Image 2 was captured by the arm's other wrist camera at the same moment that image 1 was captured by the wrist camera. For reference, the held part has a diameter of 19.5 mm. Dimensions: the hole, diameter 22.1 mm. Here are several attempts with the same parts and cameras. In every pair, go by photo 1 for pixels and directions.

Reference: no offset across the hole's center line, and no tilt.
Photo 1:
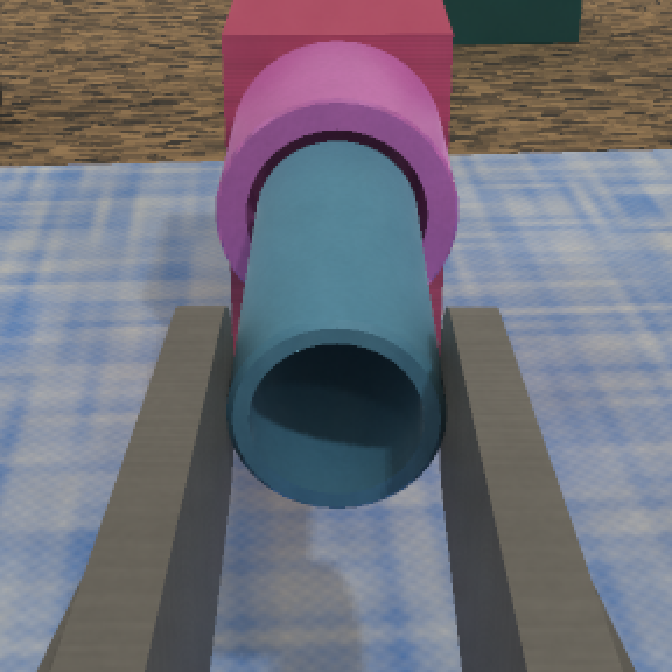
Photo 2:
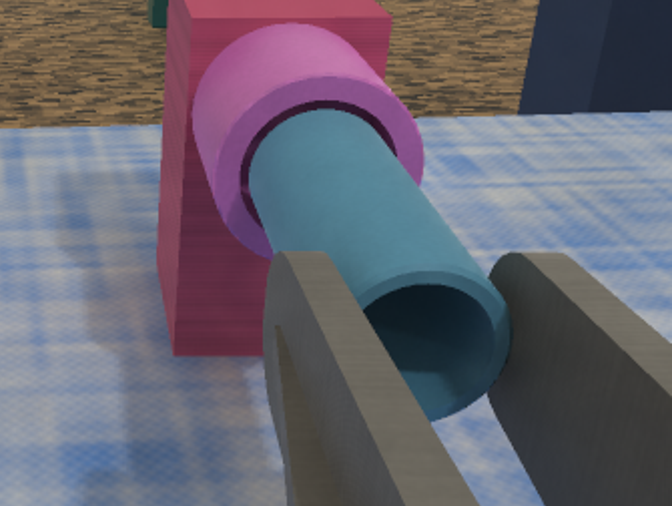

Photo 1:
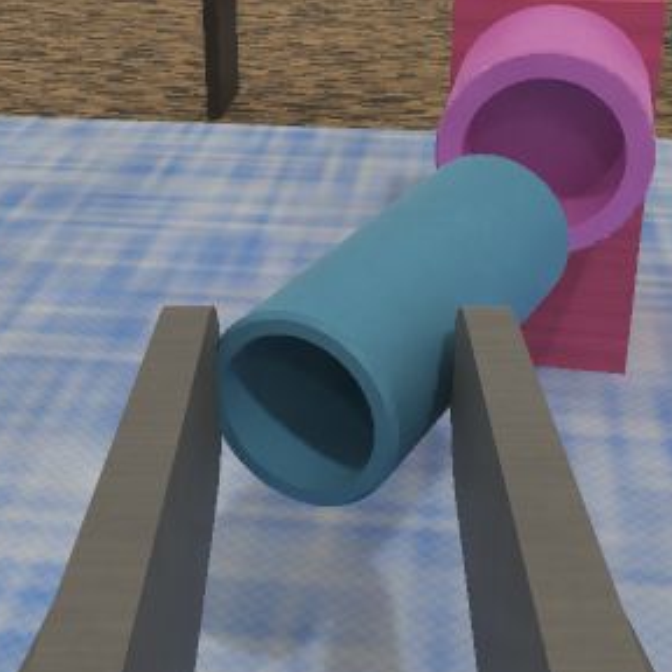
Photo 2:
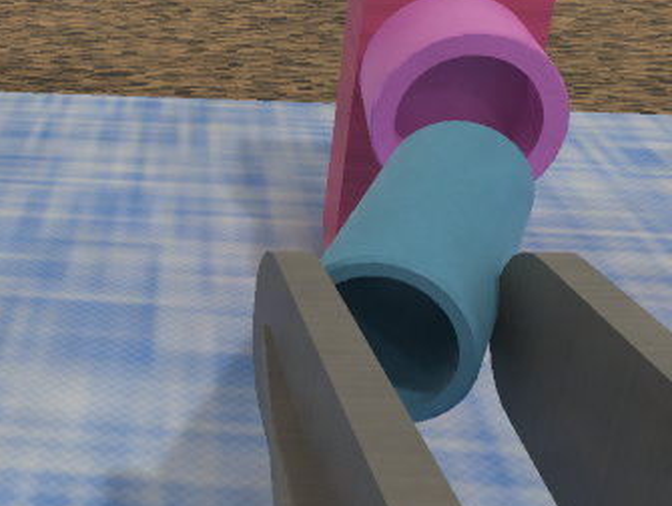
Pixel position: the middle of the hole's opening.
[543, 157]
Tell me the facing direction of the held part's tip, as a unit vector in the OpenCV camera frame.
[0.49, -0.37, 0.79]

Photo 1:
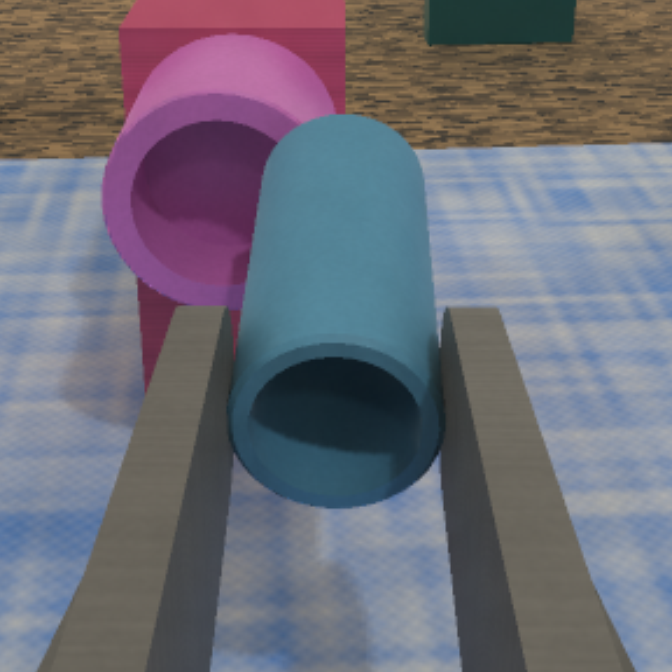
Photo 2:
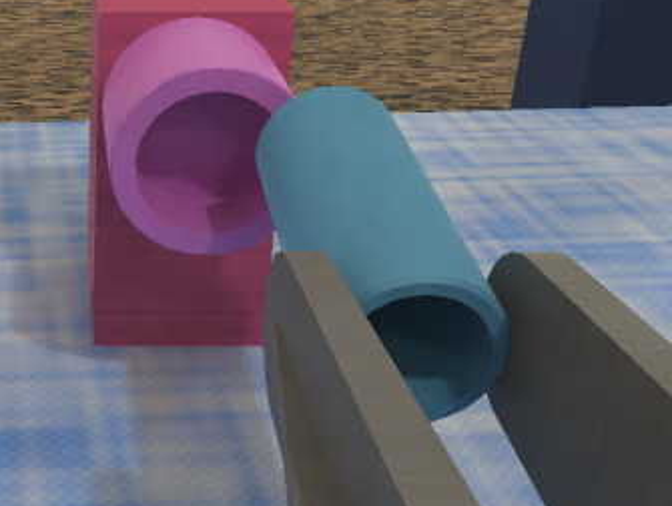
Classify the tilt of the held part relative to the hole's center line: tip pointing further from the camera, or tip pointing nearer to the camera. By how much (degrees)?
6° nearer
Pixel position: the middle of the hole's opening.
[219, 205]
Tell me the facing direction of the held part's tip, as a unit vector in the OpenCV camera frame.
[0.05, -0.51, 0.86]
